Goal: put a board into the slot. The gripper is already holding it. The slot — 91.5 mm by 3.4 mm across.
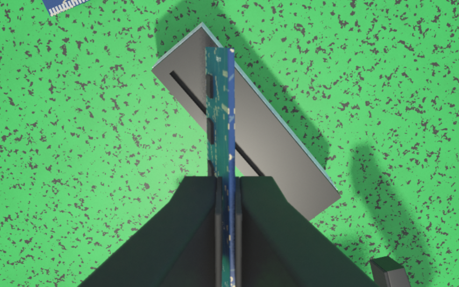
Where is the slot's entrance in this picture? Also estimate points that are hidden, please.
[227, 135]
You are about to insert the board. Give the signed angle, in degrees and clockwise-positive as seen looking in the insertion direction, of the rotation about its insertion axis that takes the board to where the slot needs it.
-40°
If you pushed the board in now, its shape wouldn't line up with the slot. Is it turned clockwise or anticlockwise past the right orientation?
It's turned clockwise past it.
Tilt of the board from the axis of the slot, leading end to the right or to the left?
left
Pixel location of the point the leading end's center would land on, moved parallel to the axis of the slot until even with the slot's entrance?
[209, 114]
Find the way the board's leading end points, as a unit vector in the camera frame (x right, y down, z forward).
[-0.16, -0.17, 0.97]
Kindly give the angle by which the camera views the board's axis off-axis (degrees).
18°
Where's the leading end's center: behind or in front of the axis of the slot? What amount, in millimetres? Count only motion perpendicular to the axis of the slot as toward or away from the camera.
in front, 12.9 mm
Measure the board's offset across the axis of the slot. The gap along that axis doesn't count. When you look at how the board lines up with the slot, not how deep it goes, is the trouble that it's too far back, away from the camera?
No
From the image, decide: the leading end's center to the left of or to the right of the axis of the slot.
left
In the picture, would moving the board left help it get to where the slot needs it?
No
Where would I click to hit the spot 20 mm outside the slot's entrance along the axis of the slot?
[229, 148]
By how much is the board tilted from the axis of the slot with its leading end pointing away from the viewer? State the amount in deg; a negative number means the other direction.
6
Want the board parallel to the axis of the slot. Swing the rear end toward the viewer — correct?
no
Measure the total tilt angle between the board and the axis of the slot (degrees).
9°
